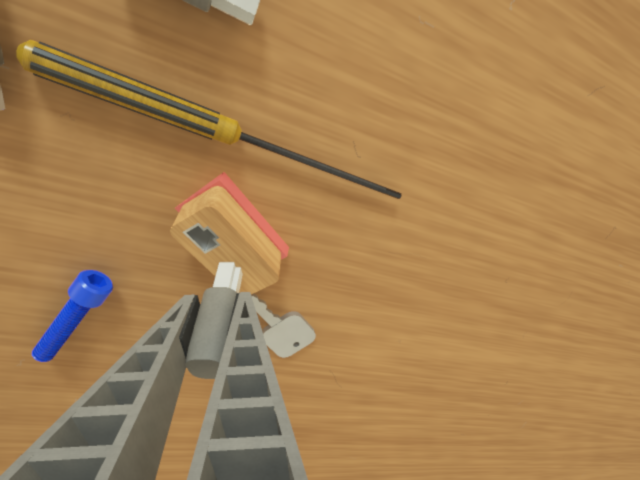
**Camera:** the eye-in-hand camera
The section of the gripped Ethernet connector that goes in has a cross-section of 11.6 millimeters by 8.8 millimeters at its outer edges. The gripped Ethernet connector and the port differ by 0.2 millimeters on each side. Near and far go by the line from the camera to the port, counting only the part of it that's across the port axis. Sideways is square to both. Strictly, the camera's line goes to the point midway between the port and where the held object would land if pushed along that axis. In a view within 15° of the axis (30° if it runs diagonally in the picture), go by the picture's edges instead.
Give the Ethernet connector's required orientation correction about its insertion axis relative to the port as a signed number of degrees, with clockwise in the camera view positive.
-30°
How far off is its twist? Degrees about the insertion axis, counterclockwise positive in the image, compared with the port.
-30
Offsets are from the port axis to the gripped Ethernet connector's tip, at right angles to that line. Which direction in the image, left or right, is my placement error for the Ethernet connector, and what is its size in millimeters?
Right, 15.4 mm
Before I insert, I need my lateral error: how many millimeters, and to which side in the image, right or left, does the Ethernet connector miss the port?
15.4 mm, right
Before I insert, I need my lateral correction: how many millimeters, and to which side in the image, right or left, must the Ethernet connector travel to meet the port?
15.4 mm, left
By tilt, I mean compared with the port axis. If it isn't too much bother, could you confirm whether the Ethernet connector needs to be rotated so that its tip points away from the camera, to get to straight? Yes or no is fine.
Yes
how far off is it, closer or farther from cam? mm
farther, 11.0 mm
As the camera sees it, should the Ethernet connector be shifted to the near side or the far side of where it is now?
the near side
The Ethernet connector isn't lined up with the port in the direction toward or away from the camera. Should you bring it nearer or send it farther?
Nearer
